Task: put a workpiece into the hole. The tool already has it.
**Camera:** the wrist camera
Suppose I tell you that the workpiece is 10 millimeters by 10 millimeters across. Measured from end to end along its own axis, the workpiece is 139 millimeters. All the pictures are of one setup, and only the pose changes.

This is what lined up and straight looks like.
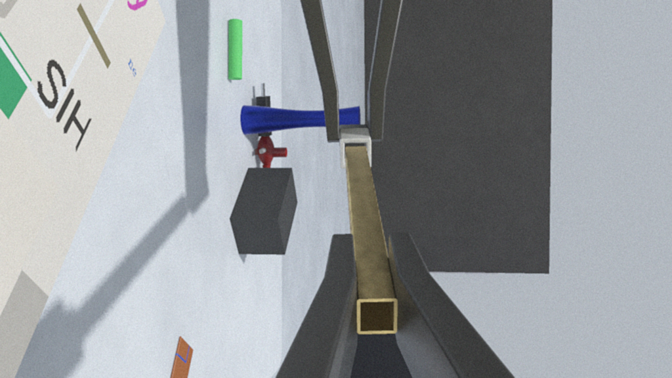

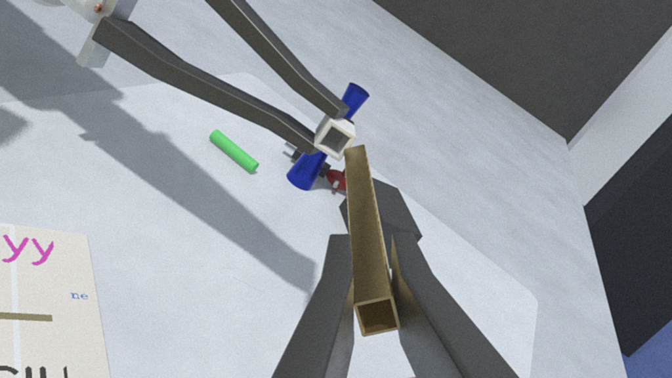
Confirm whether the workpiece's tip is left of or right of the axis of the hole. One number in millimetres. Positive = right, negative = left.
9
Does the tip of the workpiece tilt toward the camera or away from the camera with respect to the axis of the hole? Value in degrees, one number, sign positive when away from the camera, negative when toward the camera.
0
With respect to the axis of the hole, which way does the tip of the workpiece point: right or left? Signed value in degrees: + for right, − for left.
0
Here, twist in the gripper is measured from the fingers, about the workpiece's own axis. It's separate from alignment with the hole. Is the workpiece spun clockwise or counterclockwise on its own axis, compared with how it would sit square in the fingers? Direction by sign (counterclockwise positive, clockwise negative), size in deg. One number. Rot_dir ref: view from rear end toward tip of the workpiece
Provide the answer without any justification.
13
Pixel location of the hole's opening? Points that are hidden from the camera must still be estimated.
(335, 141)
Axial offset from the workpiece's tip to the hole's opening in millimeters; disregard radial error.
0 mm

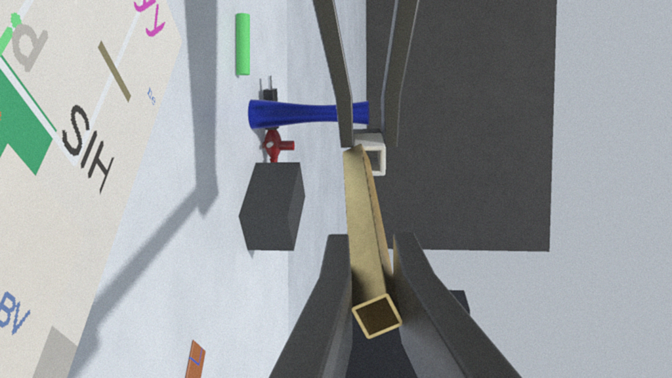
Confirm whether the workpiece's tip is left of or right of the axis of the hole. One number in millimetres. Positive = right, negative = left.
-6
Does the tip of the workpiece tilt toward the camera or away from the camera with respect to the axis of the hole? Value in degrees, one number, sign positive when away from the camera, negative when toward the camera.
3
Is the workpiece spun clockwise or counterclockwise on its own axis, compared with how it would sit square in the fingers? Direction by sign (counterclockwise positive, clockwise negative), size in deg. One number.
25
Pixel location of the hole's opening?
(369, 161)
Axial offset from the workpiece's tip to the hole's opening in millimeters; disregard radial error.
0 mm

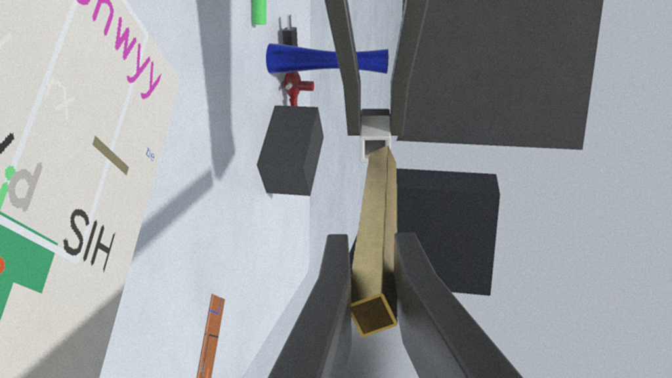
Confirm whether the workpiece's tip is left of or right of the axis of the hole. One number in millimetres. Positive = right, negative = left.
4
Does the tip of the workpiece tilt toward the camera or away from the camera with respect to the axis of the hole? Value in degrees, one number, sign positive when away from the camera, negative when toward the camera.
16
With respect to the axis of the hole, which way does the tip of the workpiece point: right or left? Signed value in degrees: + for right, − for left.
2
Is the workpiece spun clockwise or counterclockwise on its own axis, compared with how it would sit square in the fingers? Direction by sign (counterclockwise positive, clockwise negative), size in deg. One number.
24
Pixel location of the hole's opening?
(375, 150)
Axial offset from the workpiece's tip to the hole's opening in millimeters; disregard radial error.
9 mm

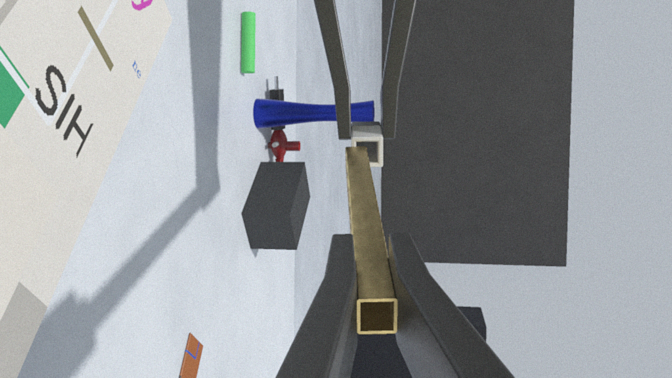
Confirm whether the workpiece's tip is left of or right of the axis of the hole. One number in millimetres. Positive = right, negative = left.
-5
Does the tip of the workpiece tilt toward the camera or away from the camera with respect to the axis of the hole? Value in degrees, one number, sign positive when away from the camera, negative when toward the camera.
1
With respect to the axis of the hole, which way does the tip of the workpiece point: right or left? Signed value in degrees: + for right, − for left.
-2
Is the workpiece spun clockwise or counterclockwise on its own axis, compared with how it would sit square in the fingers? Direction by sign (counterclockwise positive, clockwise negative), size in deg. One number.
0
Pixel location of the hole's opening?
(367, 152)
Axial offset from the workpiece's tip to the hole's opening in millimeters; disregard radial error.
0 mm
